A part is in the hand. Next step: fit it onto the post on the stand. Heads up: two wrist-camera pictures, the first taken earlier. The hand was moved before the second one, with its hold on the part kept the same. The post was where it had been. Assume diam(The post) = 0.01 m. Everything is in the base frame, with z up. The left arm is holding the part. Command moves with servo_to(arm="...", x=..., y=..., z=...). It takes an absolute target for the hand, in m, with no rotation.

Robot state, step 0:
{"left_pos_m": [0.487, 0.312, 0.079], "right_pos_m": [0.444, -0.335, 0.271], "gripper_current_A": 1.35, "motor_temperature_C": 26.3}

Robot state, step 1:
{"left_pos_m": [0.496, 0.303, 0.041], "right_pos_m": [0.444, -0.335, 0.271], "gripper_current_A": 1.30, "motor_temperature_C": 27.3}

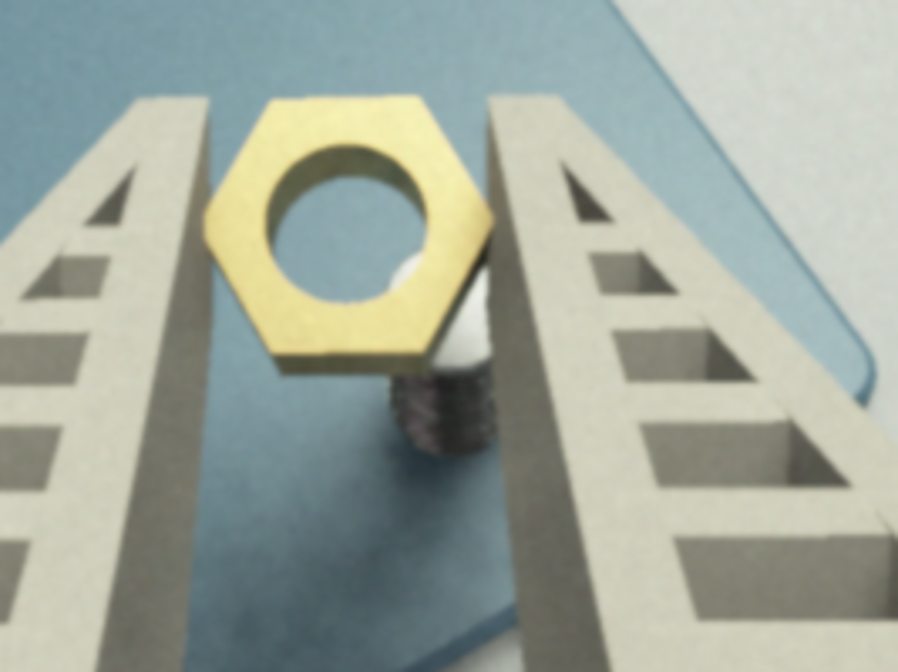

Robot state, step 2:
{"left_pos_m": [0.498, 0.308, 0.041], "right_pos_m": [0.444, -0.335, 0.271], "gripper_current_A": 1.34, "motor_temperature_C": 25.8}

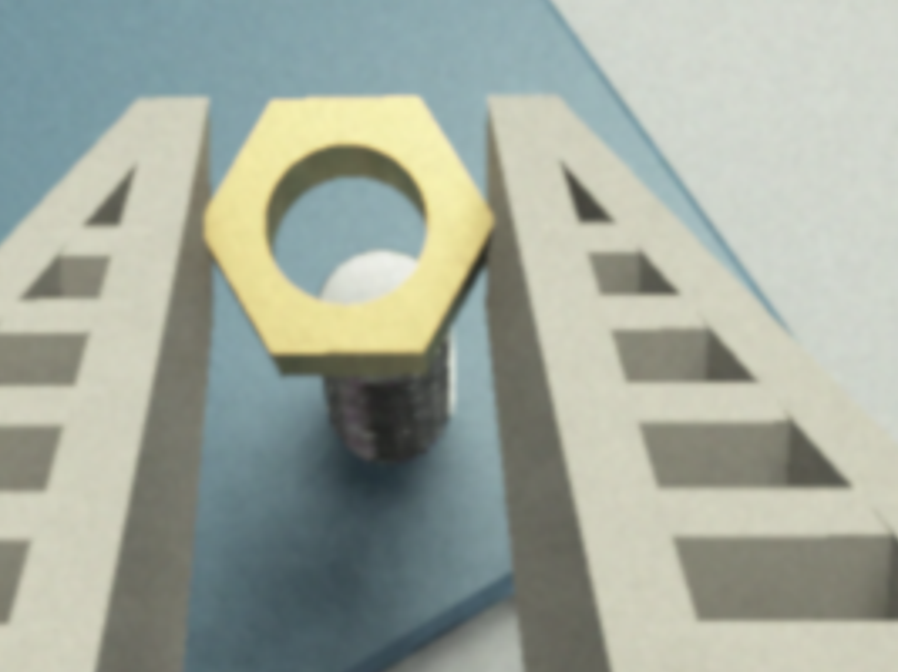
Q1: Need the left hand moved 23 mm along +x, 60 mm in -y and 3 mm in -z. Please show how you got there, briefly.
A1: Now at [0.498, 0.308, 0.041]
Move by [0.023, -0.060, -0.003]
x: 0.498 + 0.023 = 0.521
y: 0.308 - 0.060 = 0.248
z: 0.041 - 0.003 = 0.038
So: servo_to(arm="left", x=0.521, y=0.248, z=0.038)

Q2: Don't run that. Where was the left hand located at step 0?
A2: [0.487, 0.312, 0.079]
